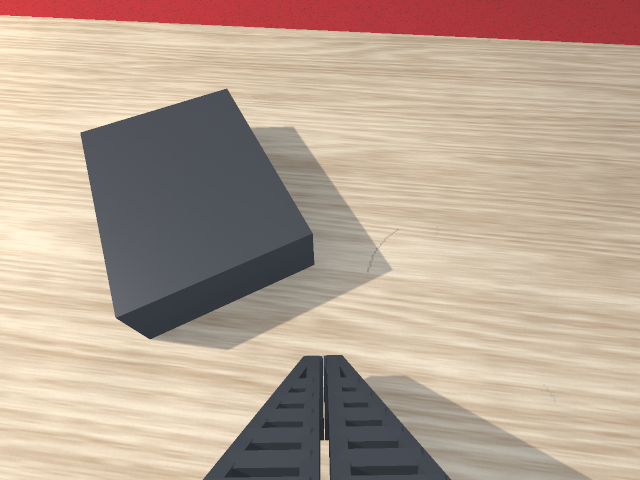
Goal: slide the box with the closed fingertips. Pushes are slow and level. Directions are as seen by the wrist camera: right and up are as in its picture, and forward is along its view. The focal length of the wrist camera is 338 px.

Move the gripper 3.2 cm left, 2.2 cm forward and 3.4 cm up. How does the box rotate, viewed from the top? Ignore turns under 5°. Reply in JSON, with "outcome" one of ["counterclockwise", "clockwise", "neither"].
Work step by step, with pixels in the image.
The push goes from (323, 365) to (232, 247).
In the image, it goes mostly up.
The center of mass is at (193, 196).
The push's line passes through the center of mass.
Pushing up, through the center of mass, slides it with almost no turn.
Answer: {"outcome": "neither"}
